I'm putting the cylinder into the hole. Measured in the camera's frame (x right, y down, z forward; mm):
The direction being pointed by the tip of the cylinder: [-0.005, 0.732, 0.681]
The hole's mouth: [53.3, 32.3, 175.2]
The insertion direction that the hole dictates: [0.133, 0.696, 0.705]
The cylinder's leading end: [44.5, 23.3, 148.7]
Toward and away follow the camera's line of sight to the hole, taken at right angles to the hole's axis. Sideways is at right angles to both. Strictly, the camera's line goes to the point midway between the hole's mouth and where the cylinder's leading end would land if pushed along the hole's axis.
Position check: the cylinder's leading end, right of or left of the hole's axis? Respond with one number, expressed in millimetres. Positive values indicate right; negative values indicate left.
-1.3

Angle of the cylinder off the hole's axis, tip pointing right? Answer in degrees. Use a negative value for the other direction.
-7

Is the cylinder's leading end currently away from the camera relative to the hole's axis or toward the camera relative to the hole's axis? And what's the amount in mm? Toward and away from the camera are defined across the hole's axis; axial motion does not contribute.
Toward, 13.3 mm

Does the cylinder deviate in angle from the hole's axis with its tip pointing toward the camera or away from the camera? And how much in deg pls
Toward, 5°
